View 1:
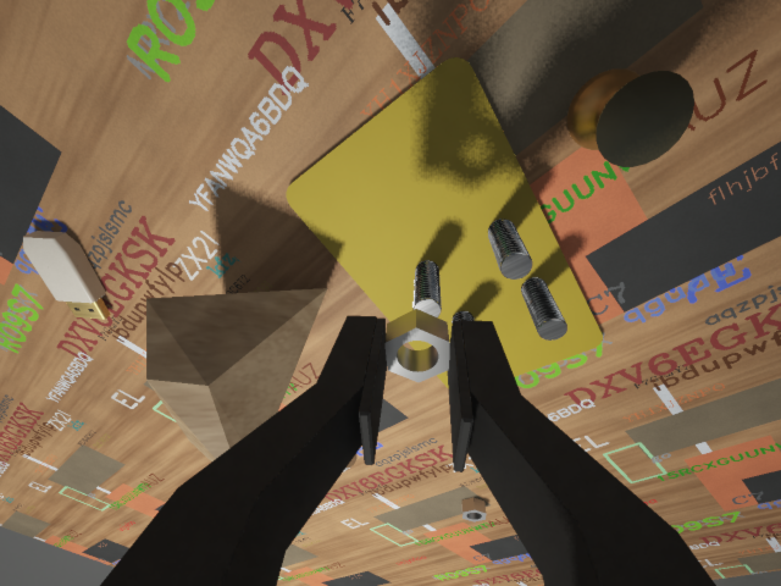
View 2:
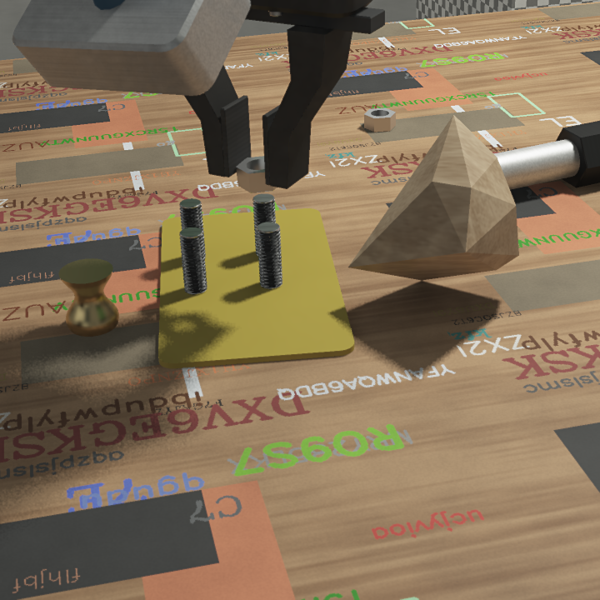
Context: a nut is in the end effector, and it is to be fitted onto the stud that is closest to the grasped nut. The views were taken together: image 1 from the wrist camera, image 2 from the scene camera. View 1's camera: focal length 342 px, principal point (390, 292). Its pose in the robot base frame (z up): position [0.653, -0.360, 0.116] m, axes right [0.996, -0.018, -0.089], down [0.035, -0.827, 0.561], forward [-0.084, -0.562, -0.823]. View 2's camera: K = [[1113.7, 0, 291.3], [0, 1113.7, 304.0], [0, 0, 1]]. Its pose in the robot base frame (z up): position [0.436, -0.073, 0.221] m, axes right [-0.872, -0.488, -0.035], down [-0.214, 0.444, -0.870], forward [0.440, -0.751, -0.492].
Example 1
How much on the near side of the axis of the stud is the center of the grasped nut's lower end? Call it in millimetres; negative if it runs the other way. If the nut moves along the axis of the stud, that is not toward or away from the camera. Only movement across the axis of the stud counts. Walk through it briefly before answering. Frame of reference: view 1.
View 1: leading end at (417, 335), stud at (427, 310)
View 2: leading end at (261, 184), stud at (268, 226)
Let g be the gap along the axis, d the offset away from view 1's camera, and s the offset to the right in view 1
s ≈ -2.8 mm
In view 1 it looks 6.9 mm out along the axis: 0.6 g + 0.8 d + 0.02 s = 6.9
In view 2 it looks 17.1 mm out along the axis: 0.9 g + 0.37 d + 0.22 s = 17.1
Solving: g = 23.3 mm, d = -8.8 mm
Answer: 8.8

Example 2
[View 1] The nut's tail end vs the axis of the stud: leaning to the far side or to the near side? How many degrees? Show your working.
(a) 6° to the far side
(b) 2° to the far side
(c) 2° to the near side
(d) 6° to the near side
If it were straight, the nut would be seen about 41° from end-on
It's seen about 39° from end-on
Its tail end leans 41 - 39 = 2° to the near side, so its leading end points to the far side
Answer: c
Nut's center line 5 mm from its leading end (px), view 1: (417, 347)
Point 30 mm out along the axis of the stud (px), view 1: (427, 377)
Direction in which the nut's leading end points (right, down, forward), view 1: [0.06, -0.53, 0.85]
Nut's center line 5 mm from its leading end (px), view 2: (259, 172)
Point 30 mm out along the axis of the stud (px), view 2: (265, 159)
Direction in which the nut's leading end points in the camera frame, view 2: [0.08, 0.86, 0.51]
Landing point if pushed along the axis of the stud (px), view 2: (263, 236)
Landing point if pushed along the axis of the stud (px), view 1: (419, 288)
